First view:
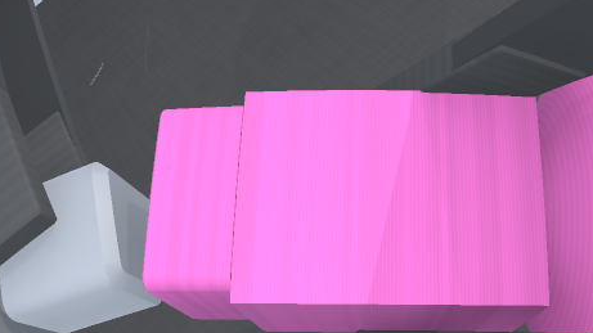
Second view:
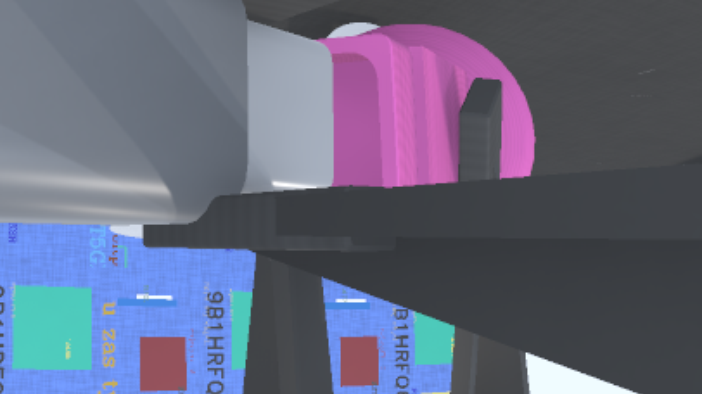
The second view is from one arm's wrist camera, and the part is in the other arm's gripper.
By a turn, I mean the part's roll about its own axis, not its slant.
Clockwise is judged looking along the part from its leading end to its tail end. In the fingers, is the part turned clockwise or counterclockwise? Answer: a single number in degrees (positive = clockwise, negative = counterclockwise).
-8.6
